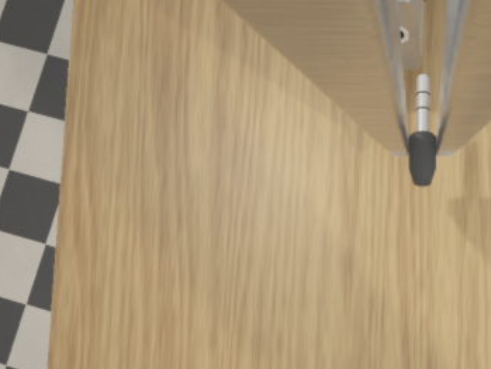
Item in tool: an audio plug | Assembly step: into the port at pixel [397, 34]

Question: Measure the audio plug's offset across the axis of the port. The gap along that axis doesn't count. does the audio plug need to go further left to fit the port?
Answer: yes
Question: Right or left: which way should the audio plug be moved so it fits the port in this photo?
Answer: left
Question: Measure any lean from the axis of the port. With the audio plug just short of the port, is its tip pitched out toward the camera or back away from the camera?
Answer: Back away from the camera
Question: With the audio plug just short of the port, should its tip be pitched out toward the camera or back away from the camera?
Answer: Out toward the camera
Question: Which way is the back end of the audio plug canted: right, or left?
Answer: It's canted right.
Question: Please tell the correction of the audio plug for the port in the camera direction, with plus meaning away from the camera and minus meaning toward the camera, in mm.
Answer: +2.1 mm
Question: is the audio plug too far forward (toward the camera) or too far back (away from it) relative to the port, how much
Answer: too far forward, 2.1 mm
